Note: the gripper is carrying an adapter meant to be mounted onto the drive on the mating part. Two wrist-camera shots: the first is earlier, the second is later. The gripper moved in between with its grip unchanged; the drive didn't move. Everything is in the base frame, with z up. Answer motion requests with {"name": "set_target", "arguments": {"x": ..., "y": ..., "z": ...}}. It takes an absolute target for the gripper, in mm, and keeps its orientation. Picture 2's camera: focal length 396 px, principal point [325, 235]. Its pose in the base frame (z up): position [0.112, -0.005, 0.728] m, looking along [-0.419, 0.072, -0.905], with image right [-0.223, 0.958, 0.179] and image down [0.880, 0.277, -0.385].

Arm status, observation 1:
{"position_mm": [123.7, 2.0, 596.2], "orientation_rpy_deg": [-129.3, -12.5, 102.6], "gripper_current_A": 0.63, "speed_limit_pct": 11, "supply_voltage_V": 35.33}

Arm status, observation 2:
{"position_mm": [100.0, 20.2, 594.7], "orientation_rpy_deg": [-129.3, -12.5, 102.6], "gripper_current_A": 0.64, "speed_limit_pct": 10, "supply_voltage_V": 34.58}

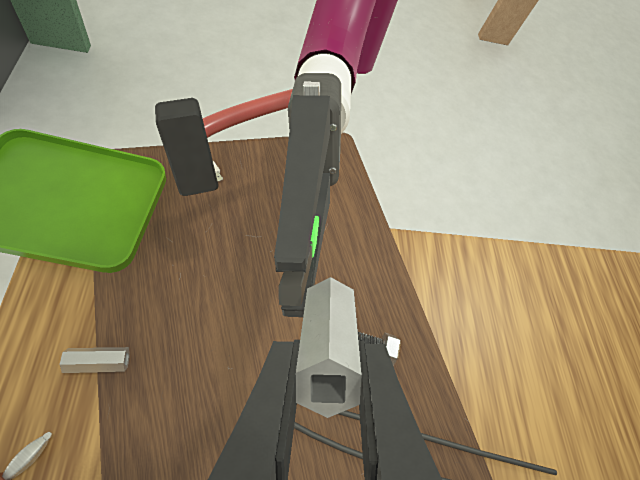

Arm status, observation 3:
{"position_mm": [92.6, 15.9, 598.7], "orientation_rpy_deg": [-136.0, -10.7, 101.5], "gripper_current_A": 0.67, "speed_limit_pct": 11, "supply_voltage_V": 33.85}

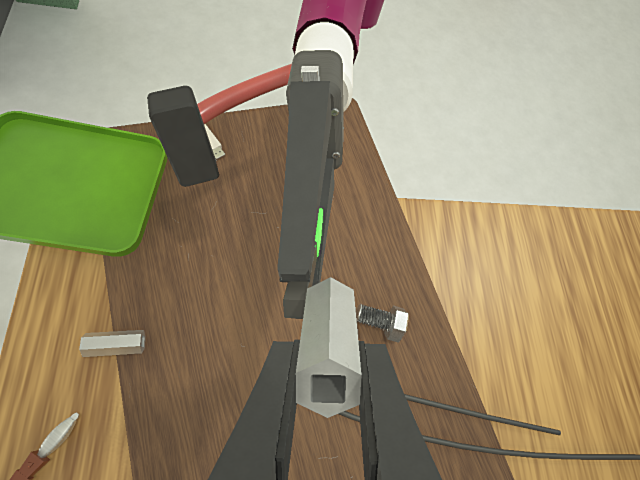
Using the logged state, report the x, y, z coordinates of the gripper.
[92.6, 15.9, 598.7]
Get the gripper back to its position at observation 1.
{"name": "set_target", "arguments": {"x": 123.7, "y": 2.0, "z": 596.2}}
